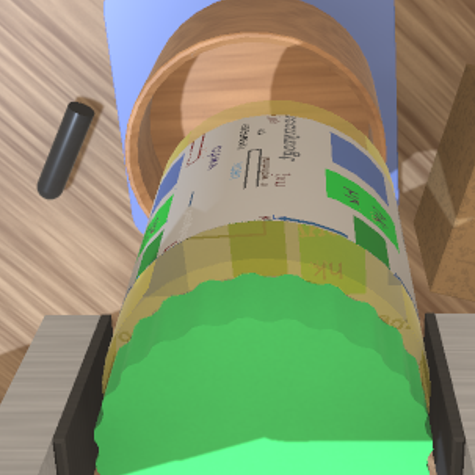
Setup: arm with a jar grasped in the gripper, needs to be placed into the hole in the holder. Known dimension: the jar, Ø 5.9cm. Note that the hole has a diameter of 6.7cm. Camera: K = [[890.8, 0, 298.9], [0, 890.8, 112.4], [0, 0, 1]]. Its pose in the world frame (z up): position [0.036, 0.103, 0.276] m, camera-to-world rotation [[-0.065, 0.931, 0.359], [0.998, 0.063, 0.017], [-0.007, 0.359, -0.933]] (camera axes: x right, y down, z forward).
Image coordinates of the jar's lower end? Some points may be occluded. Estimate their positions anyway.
(277, 204)

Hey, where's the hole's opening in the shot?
(255, 158)

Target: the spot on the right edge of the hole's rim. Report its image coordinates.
(373, 170)

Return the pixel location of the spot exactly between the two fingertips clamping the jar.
(268, 353)

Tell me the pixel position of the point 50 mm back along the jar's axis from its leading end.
(270, 329)

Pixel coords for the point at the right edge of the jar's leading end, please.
(385, 214)

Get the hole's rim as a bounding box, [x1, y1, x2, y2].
[136, 44, 373, 262]

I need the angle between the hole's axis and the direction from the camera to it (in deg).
24.2°

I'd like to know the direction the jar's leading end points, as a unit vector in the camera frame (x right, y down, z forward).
[0.00, -0.40, 0.91]

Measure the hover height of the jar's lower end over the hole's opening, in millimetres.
28.1 mm

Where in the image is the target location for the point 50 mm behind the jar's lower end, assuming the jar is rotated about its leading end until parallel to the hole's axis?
(269, 319)

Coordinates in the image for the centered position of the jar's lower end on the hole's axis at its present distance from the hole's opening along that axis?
(249, 204)

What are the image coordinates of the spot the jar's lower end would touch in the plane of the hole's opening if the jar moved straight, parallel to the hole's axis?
(280, 159)

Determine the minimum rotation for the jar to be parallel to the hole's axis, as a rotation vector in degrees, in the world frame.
[0, -3, 0]

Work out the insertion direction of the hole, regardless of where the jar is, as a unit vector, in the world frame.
[0.00, 0.00, -1.00]

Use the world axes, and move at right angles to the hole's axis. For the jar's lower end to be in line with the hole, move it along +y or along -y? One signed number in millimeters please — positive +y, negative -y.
-6.9

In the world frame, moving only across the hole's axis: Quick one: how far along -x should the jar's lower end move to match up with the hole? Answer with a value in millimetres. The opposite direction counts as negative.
-0.4

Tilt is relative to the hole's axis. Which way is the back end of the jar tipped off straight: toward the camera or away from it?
The back end is tipped away from the camera.

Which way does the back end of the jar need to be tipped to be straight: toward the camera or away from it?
The back end needs to be tipped toward the camera.

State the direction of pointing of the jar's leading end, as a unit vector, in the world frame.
[-0.05, -0.01, -1.00]

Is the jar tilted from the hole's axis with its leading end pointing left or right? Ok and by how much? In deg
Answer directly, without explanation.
left, 0.4°

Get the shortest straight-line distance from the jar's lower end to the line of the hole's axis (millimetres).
6.9 mm
